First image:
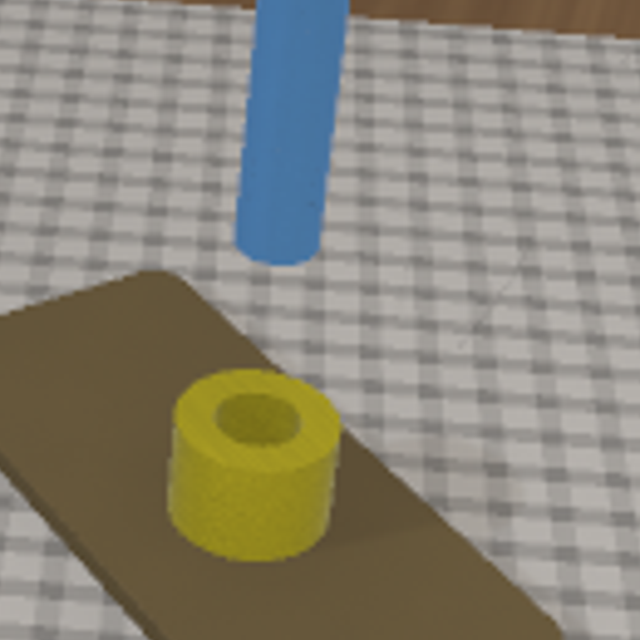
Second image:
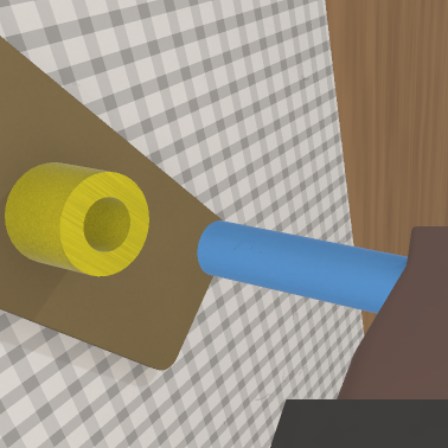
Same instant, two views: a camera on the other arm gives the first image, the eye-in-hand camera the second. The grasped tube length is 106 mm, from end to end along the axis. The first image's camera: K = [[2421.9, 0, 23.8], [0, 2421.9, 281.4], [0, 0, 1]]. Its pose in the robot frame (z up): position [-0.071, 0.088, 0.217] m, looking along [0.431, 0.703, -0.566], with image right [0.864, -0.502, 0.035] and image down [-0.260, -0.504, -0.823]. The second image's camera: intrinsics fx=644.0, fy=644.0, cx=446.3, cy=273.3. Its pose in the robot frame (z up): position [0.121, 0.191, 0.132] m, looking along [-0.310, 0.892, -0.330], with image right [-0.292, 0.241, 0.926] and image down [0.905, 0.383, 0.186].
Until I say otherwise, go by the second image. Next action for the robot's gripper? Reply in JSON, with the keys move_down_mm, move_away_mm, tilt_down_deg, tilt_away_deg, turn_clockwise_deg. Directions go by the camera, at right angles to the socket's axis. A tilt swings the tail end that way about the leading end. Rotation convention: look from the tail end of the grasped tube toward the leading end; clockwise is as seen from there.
{"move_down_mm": 0.0, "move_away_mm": -0.2, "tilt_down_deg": 0, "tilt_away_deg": 0, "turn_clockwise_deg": 0}
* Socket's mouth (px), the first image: (257, 419)
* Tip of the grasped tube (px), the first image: (276, 241)
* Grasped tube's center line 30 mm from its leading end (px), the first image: (299, 34)
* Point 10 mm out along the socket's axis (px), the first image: (264, 359)
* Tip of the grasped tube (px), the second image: (217, 248)
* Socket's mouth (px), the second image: (107, 224)
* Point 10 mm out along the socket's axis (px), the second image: (144, 232)
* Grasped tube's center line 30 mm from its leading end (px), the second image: (350, 276)
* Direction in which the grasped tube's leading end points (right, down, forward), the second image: [-0.93, -0.19, 0.33]
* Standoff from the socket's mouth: 28.5 mm
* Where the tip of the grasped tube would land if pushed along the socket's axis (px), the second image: (108, 224)
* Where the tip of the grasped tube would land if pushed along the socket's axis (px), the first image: (256, 418)
